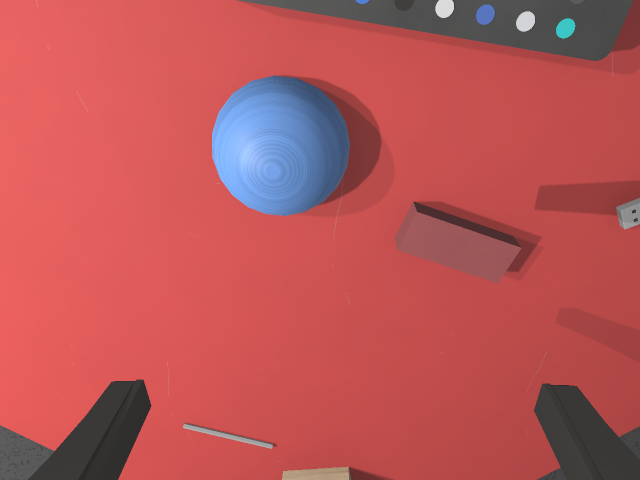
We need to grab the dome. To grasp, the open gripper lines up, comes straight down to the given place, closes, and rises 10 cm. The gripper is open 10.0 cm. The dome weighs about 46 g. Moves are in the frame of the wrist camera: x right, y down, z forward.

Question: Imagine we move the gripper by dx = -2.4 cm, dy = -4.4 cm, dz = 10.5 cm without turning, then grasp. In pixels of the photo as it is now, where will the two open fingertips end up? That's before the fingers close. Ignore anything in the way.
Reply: (181, 231) and (382, 230)

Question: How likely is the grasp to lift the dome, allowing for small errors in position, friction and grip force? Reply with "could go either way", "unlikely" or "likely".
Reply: unlikely

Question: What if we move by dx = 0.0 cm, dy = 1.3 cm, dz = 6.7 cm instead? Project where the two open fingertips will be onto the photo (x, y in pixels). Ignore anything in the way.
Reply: (211, 366) and (455, 368)
